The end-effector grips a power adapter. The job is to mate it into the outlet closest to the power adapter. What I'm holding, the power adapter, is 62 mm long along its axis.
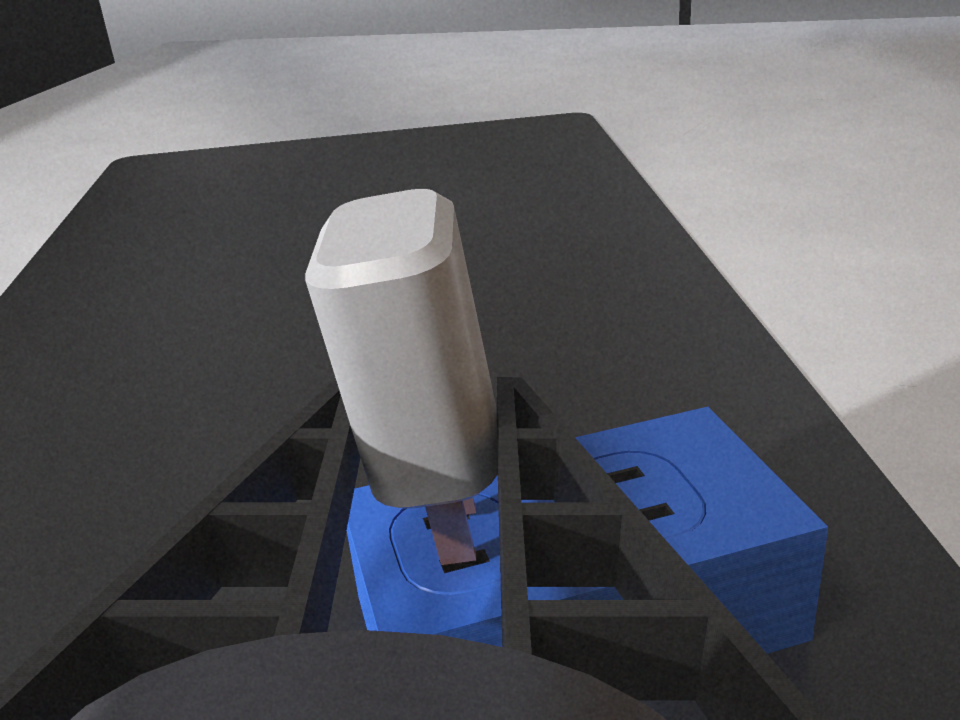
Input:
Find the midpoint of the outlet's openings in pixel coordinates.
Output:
(455,539)
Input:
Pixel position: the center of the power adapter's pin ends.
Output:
(459,537)
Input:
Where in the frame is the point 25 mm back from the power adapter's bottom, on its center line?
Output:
(431,427)
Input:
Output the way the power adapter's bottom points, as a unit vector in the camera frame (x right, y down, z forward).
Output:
[0.18, 0.84, 0.51]
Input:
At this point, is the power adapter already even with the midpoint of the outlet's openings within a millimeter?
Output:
yes
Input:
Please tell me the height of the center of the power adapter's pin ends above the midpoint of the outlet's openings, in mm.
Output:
0.7
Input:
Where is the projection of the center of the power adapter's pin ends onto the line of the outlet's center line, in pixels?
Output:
(454,536)
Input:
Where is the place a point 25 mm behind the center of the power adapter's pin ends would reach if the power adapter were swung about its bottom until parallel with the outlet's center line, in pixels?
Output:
(447,422)
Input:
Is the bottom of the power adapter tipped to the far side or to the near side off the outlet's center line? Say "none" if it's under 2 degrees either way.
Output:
none
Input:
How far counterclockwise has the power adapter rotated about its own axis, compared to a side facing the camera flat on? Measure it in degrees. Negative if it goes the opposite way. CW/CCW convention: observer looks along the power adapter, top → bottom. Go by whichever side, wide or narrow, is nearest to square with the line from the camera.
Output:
-10.5
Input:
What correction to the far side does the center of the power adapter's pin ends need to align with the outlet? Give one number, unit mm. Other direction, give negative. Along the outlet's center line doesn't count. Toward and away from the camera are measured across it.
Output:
0.4
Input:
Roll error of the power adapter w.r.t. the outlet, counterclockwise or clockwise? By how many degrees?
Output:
16.6 degrees clockwise
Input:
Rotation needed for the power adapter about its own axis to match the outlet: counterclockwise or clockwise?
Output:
counterclockwise
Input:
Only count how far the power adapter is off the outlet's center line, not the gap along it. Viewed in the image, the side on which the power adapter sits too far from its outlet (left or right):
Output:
Right
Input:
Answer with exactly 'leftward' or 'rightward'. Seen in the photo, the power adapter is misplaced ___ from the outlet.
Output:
rightward
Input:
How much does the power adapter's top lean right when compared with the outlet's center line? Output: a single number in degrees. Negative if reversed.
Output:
-6.5
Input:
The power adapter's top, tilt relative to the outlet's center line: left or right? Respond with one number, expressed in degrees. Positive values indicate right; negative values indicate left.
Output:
-6.5
